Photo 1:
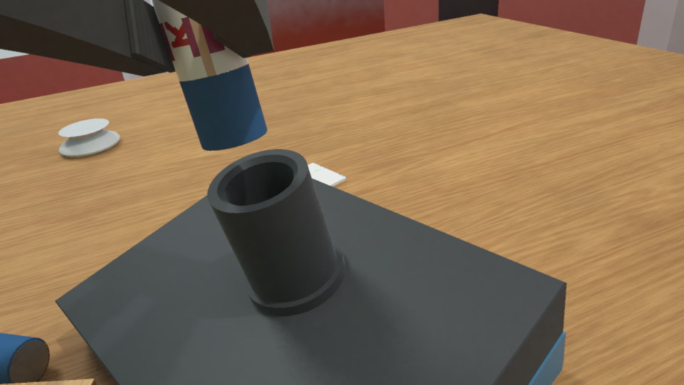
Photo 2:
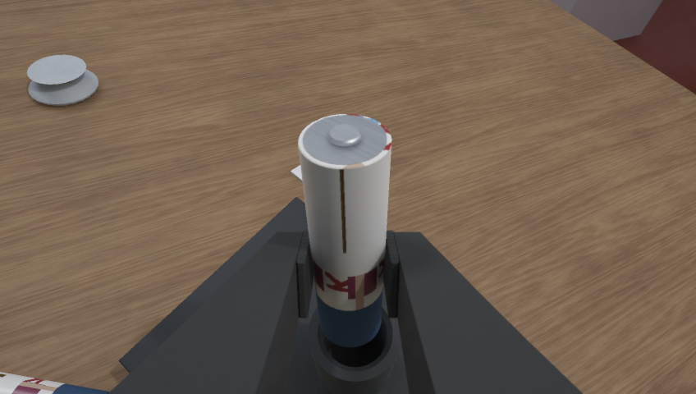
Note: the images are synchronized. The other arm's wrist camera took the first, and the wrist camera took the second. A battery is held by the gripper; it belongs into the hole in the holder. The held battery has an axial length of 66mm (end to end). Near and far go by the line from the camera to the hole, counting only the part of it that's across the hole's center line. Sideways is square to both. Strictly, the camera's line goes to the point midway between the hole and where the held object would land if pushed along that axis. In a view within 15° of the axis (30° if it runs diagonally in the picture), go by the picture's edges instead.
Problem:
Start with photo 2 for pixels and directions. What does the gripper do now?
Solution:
Swing the battery's tail end 14 degrees toward the viewer, pivoting on its leading end. Shift the battery 1.6 mm to the right. Then push it straight in.
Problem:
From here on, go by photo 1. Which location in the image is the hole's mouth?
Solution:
(257, 178)
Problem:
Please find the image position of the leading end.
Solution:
(235, 139)
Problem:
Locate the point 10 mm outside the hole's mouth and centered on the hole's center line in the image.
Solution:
(245, 150)
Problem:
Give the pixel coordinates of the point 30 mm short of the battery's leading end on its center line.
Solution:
(200, 26)
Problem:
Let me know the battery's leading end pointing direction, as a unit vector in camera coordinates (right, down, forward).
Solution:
[0.21, 0.90, 0.38]
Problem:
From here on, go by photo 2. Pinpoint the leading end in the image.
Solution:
(350, 319)
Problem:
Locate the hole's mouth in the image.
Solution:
(355, 331)
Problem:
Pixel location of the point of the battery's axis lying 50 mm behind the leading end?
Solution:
(346, 194)
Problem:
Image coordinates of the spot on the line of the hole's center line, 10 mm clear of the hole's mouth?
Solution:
(355, 322)
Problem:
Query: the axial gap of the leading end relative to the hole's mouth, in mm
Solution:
14.0 mm
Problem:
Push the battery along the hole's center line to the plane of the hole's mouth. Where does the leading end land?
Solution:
(350, 333)
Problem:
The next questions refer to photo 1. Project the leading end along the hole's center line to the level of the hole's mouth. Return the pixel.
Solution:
(252, 180)
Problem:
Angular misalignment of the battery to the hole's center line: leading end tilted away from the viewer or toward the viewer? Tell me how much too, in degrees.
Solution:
toward, 13 degrees
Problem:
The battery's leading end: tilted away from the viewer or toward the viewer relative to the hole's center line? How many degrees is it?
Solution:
toward, 13 degrees
